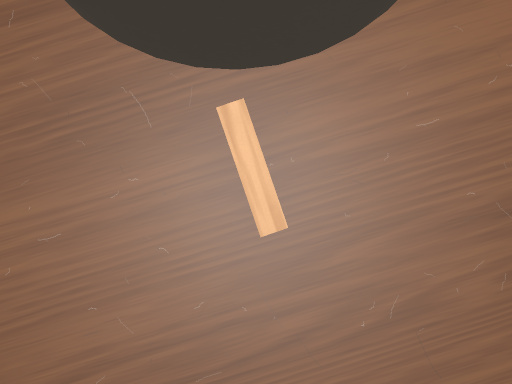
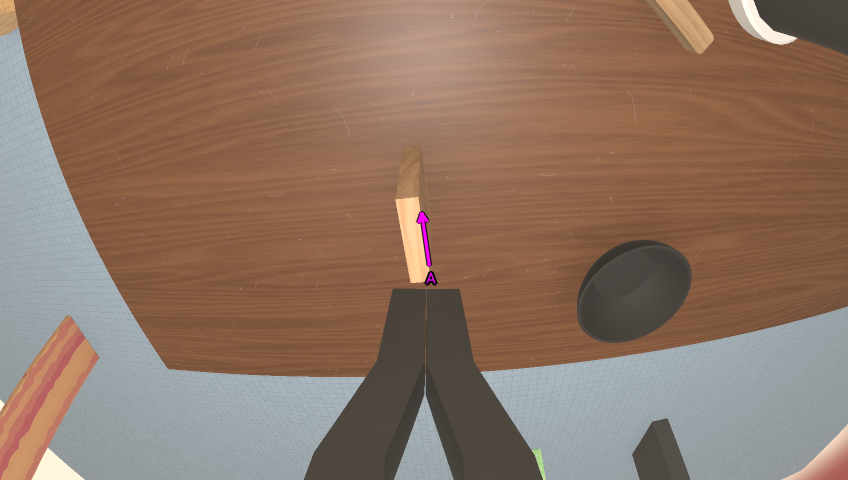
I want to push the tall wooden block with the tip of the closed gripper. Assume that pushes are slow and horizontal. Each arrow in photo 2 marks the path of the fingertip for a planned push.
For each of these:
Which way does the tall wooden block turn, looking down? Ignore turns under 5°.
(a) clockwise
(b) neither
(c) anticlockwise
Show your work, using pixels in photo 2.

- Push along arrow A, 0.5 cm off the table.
Center of mass: [416, 208]
Path: [429, 264] to [421, 213]
The line of the push goes through the center of mass.
That leaves almost no lever to turn it.
Answer: b
